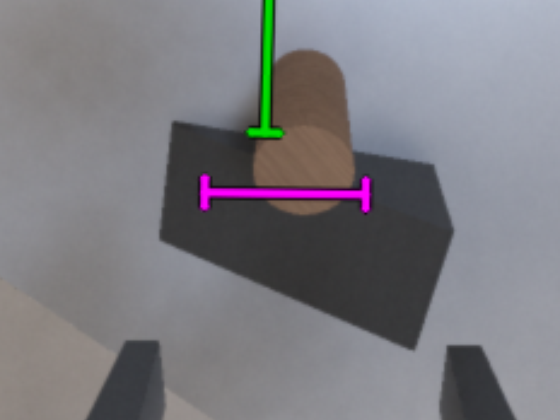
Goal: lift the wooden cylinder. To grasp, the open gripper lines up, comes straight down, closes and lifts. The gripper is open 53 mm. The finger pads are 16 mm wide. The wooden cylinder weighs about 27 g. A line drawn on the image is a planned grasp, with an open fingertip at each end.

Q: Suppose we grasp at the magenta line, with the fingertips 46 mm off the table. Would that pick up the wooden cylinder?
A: No.
